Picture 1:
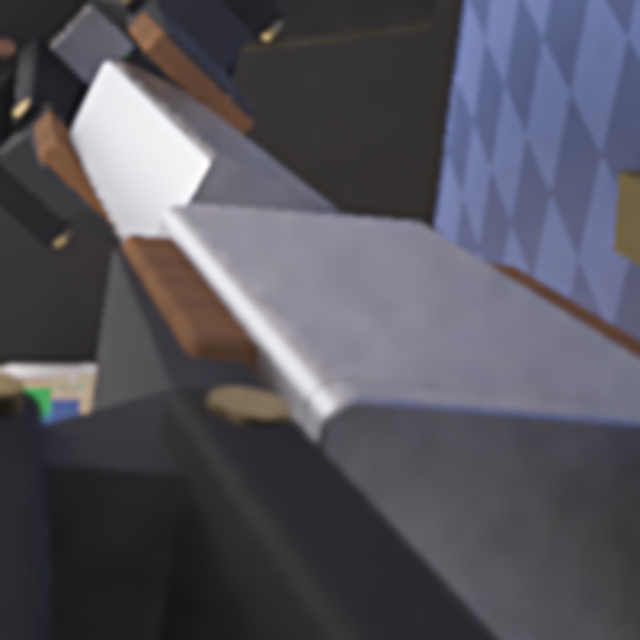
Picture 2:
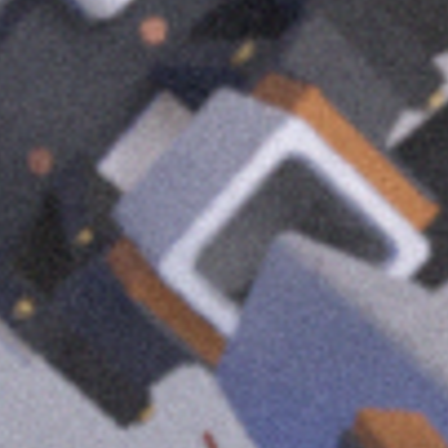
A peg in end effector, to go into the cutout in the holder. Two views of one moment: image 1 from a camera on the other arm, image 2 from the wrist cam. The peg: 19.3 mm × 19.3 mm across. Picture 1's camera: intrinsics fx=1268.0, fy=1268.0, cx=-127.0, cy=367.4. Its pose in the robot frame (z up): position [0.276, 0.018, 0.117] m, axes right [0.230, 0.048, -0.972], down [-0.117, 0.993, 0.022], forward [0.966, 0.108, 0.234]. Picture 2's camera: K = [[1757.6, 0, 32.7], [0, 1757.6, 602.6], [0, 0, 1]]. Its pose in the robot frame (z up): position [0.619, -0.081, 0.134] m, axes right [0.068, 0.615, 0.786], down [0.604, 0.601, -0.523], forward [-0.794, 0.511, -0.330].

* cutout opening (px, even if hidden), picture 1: (273, 340)
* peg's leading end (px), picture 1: (242, 251)
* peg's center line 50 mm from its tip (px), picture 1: (175, 171)
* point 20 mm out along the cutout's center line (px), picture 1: (227, 285)
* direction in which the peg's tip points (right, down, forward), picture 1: [-0.05, 0.35, -0.94]
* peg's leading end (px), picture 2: (320, 339)
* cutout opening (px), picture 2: (293, 258)
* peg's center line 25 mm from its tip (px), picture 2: (369, 390)
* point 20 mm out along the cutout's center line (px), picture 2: (327, 284)
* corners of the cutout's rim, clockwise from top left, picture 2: (293, 151), (397, 251), (294, 362), (189, 265)
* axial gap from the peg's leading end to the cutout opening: 35.1 mm
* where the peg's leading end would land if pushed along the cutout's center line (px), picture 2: (262, 286)
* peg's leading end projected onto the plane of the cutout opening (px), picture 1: (326, 338)

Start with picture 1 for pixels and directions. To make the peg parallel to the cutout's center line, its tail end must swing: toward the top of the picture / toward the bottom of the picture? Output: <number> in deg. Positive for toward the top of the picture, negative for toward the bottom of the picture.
-0.4

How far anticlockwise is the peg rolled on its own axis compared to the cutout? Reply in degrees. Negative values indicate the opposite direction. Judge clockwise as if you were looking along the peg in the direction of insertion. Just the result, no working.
19.9

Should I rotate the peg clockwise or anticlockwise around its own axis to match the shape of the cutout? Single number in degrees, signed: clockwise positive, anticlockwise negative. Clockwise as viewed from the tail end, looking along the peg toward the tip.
19.9

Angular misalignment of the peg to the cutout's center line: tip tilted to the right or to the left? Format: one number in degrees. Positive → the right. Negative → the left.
-1.1

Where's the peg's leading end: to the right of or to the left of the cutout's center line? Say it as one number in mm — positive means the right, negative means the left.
5.4

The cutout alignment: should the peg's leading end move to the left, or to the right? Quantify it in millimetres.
left, 5.4 mm

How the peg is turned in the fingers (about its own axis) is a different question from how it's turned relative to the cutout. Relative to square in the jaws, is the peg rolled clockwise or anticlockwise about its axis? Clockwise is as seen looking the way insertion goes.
clockwise

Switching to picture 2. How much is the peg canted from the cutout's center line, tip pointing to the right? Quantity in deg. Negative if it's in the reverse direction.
1.1
